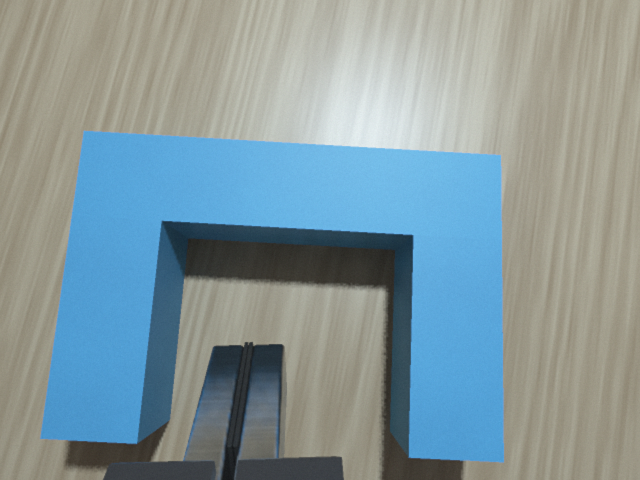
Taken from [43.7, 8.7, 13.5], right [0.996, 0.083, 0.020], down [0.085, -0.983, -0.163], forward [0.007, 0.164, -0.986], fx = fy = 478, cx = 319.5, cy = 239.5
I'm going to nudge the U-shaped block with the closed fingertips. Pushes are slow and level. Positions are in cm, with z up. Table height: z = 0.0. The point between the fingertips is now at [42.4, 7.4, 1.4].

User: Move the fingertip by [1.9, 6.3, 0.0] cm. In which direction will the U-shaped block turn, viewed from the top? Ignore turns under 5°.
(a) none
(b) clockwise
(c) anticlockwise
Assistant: a

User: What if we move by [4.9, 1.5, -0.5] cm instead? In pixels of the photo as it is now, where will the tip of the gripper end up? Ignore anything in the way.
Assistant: [447, 320]

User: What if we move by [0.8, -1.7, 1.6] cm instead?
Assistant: [269, 461]

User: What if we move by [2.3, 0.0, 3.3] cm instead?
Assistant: [357, 394]
